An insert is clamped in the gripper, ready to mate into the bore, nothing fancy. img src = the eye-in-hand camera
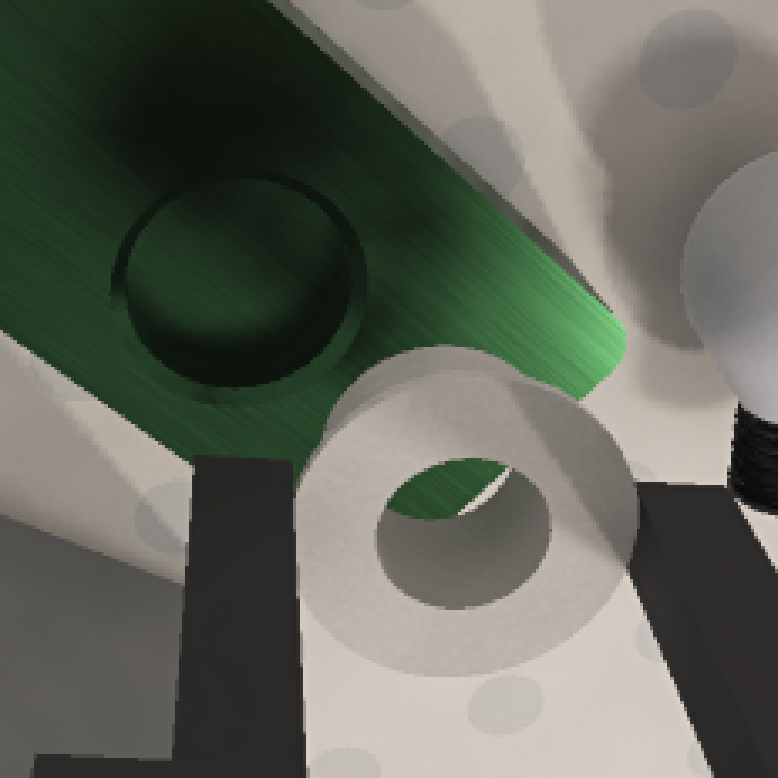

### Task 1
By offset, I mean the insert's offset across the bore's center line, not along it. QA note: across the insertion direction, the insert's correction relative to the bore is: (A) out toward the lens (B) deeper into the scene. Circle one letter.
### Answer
A
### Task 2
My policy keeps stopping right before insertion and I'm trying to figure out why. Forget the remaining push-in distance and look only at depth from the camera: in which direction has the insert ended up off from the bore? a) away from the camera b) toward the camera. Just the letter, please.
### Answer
a
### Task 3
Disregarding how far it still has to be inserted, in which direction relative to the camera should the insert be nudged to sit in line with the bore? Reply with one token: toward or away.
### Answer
toward
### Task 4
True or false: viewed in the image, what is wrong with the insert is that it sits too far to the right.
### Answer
True
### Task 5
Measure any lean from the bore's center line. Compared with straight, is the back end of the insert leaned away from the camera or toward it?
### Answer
Toward the camera
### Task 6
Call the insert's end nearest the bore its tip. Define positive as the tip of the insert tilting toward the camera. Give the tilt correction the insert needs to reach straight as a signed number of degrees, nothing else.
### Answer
3
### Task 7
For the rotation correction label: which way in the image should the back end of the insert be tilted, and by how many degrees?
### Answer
Right, 3°
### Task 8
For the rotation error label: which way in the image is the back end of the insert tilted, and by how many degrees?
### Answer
Left, 3°
